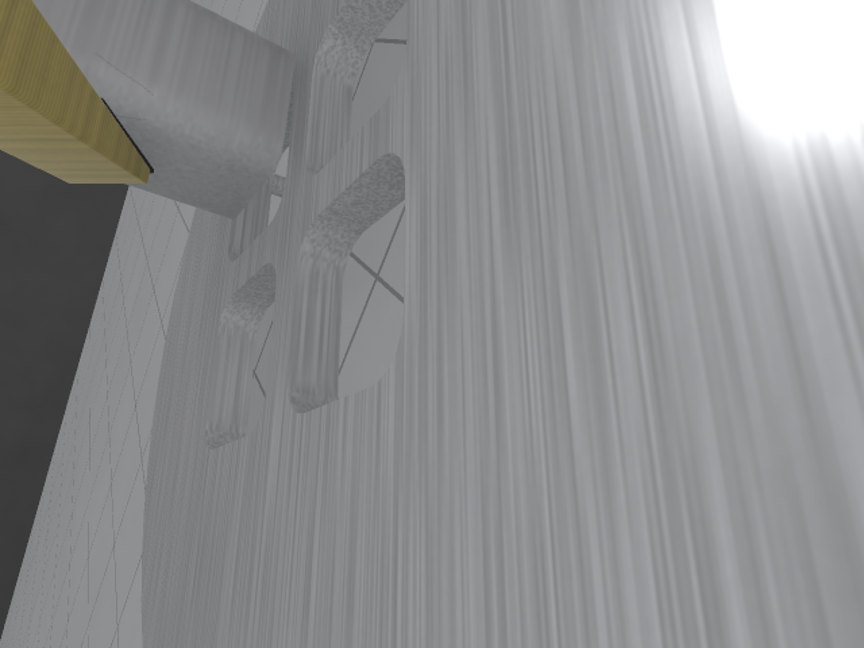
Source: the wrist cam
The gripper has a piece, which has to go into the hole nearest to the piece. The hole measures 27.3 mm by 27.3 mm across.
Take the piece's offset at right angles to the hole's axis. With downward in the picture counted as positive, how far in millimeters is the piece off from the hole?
-6.5 mm
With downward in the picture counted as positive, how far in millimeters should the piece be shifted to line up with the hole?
+6.5 mm
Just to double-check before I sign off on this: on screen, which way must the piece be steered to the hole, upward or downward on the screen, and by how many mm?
Downward, 6.5 mm
